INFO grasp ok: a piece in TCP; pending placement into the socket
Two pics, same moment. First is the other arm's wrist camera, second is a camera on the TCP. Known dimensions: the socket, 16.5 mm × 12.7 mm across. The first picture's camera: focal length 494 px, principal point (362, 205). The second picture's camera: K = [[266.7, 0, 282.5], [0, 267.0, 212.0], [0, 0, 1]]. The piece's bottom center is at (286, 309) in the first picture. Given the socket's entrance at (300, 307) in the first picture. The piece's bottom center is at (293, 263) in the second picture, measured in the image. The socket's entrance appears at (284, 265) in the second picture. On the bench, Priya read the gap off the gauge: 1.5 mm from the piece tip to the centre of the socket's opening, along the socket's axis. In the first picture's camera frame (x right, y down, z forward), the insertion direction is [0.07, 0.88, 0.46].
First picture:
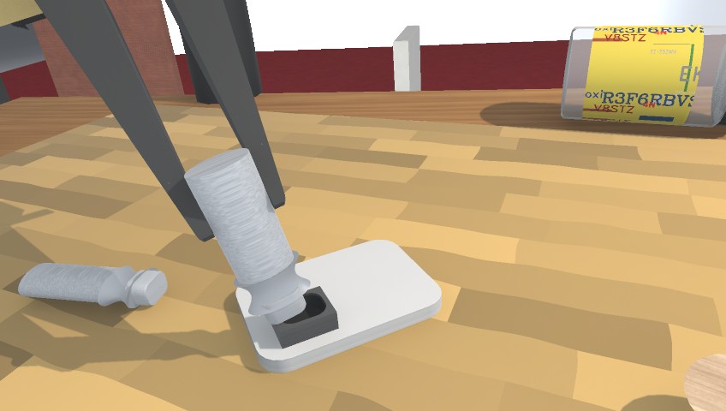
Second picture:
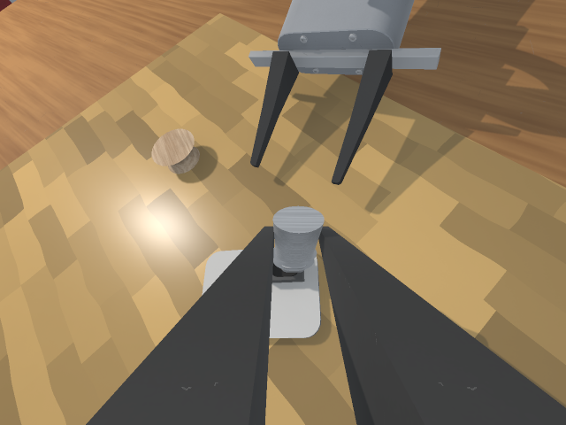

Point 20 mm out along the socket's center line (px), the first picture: (292, 261)
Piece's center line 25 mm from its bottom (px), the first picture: (260, 256)
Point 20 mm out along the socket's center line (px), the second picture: (277, 255)
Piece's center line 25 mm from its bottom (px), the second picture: (294, 249)
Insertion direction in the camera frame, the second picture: [0.20, 0.43, 0.88]
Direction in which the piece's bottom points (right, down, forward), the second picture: [0.00, 0.45, 0.89]
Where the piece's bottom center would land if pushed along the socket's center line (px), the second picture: (293, 264)
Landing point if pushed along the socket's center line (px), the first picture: (286, 313)
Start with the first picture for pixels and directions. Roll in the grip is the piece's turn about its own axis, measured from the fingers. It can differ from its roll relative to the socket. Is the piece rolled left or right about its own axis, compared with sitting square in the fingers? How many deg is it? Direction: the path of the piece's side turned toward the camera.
0.5° left
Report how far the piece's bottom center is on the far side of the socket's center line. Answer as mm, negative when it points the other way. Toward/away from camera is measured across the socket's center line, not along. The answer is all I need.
-1.3
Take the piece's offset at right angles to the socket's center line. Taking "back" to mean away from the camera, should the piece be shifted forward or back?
back
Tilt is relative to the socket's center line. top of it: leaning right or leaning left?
left
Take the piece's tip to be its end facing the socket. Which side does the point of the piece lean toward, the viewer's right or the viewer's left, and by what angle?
The viewer's right, 11.0°
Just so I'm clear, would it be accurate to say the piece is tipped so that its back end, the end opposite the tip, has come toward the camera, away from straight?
Yes
